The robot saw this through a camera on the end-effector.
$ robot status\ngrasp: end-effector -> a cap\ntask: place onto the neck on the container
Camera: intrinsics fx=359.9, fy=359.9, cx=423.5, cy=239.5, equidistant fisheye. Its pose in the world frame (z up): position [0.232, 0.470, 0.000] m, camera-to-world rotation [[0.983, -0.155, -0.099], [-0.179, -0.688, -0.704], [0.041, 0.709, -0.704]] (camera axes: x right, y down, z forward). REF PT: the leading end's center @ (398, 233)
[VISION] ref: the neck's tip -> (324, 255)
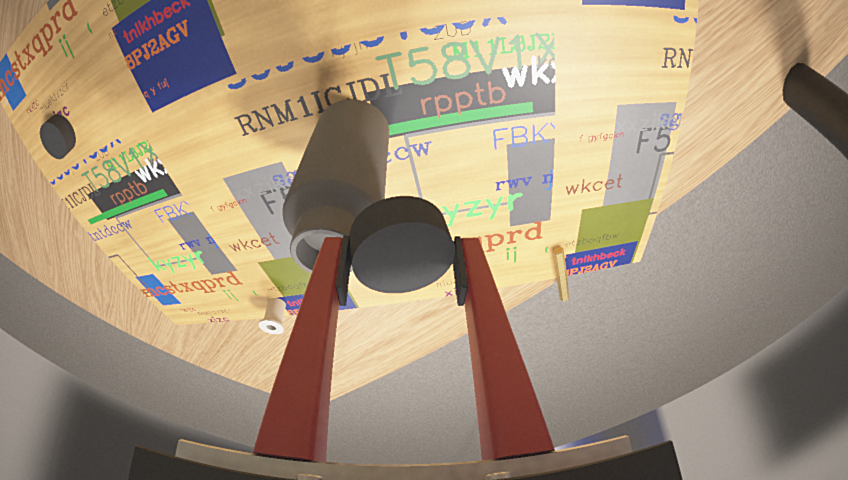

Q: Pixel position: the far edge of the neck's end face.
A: (324, 277)
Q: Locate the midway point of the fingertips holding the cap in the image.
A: (401, 245)
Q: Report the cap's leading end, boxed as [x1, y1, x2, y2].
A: [349, 195, 445, 266]
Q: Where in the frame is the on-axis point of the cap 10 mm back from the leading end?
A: (403, 255)
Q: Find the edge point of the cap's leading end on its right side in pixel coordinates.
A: (444, 234)
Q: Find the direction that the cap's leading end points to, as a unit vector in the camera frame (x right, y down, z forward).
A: [-0.21, -0.70, 0.68]
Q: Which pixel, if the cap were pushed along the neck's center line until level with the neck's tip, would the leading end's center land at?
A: (398, 228)
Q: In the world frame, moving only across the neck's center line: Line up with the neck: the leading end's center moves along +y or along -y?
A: -y
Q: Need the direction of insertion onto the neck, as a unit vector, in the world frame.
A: [0.00, 0.00, -1.00]
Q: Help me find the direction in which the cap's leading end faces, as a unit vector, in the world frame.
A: [-0.16, 0.04, -0.99]
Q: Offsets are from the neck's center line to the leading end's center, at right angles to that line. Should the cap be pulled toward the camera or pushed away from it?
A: pushed
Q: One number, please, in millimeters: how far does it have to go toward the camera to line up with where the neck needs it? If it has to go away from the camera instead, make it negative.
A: -18.2 mm
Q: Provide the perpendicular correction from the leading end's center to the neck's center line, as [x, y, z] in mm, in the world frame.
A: [-29.8, -7.4, 0.0]
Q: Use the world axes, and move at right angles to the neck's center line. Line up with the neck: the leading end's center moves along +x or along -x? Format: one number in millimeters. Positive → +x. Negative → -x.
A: -29.8
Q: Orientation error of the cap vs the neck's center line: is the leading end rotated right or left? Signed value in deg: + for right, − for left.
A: -10
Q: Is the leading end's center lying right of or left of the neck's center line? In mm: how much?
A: right, 24.8 mm
